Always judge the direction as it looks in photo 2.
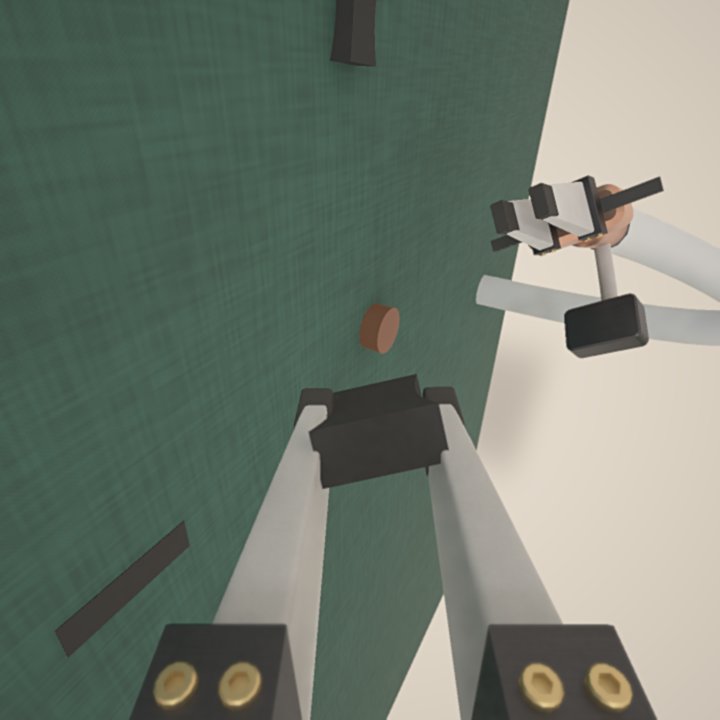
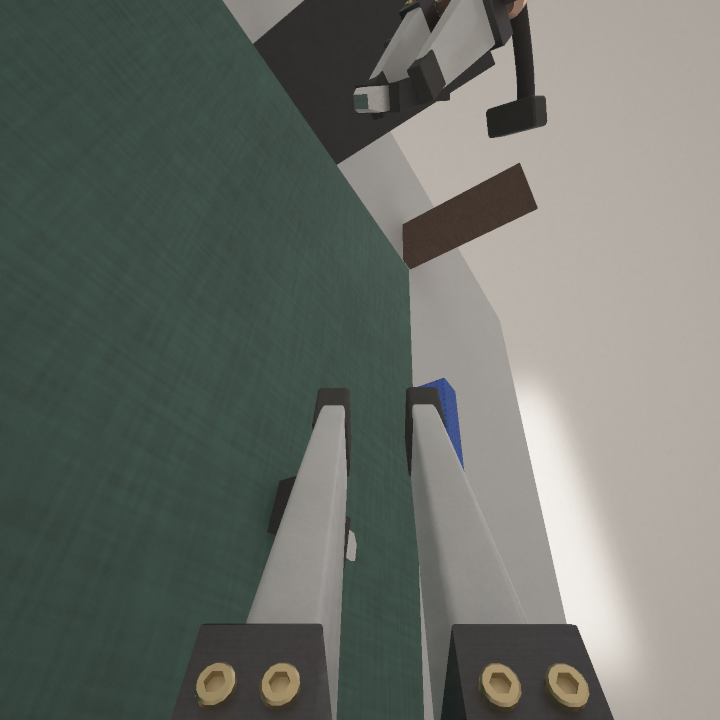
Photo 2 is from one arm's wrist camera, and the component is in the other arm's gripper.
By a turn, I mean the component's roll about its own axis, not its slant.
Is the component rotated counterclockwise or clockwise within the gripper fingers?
clockwise
